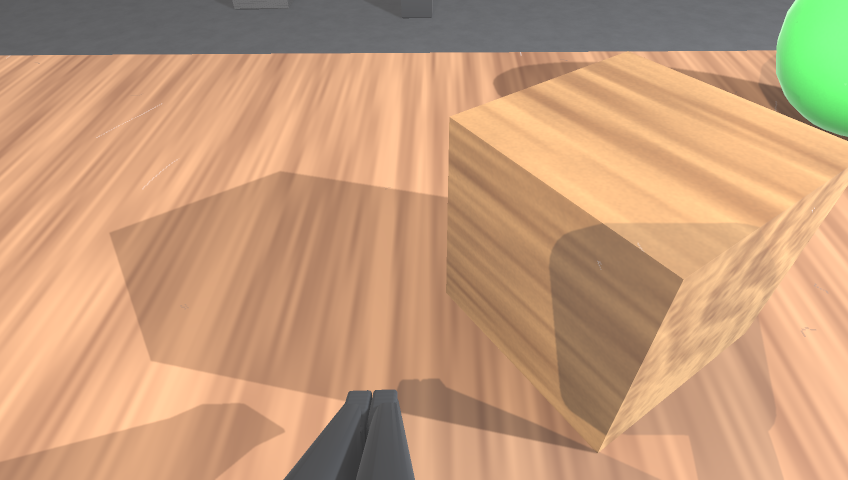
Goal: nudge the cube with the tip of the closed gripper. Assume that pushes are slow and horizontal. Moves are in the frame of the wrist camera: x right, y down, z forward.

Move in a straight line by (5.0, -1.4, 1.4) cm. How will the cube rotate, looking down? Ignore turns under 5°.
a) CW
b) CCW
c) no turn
b
